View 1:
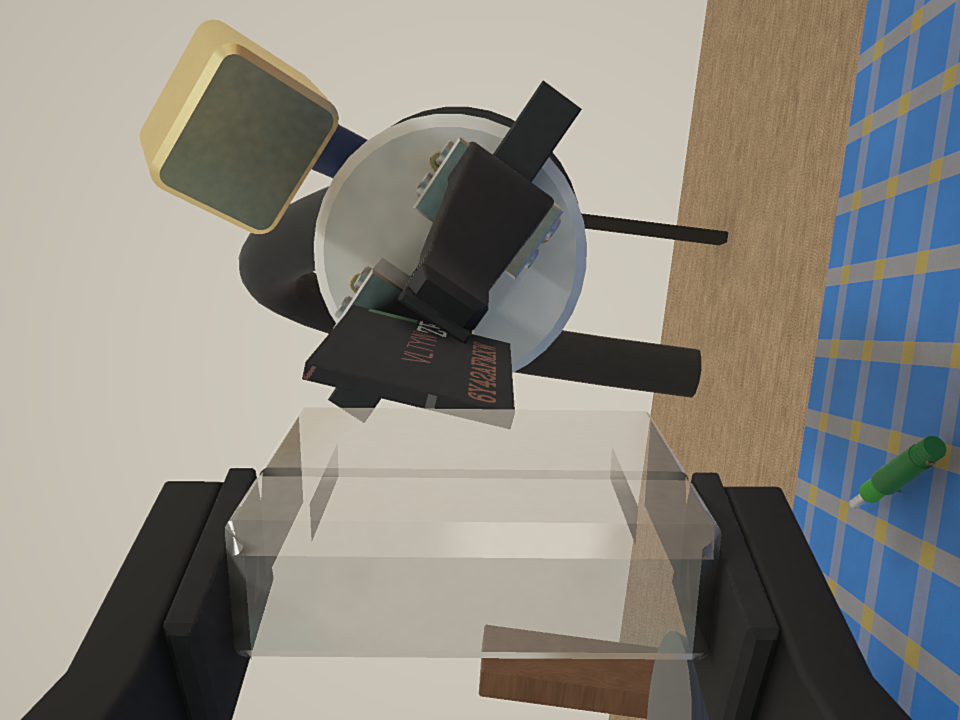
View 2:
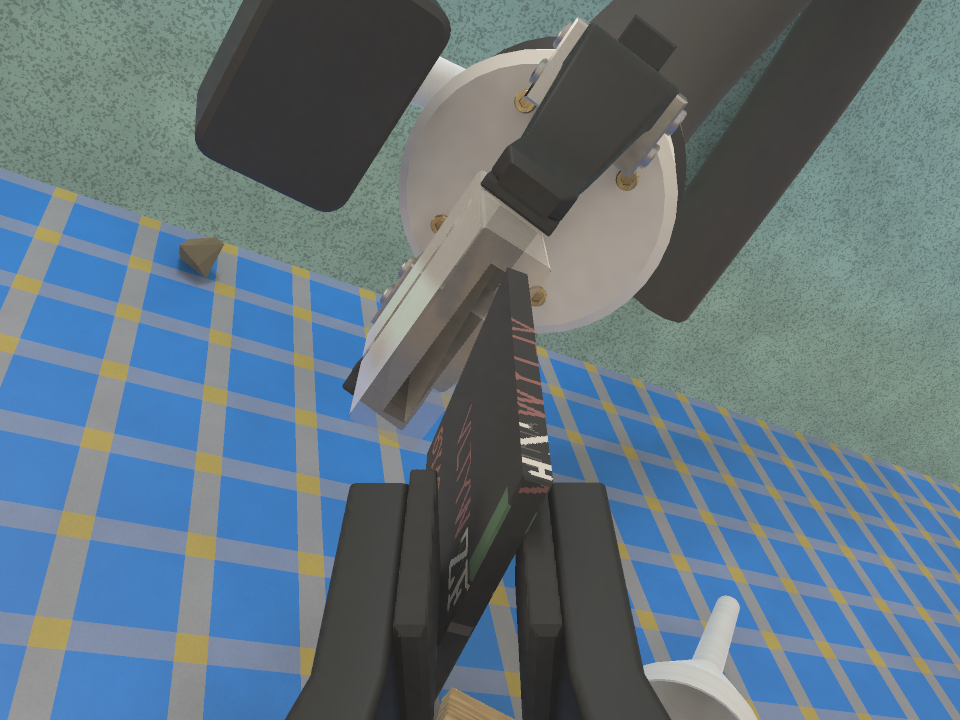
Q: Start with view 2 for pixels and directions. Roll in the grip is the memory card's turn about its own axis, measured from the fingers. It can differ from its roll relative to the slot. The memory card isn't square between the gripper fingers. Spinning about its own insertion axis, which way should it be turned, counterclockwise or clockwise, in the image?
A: counterclockwise
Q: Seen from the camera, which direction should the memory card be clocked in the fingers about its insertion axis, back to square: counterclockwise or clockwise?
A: counterclockwise
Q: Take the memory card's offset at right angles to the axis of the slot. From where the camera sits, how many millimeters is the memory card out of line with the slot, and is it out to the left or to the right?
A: 3 mm, to the right
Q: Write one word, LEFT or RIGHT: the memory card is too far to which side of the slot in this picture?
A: RIGHT
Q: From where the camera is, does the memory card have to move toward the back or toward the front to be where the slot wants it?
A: back
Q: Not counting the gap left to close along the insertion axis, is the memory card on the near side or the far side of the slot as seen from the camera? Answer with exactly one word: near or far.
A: near
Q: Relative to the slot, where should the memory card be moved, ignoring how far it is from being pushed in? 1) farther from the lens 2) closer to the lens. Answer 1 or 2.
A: 1
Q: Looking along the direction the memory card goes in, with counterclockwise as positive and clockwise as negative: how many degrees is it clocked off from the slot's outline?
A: 13.3°
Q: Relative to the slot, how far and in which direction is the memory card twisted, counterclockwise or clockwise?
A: It's twisted 13.3° counterclockwise.
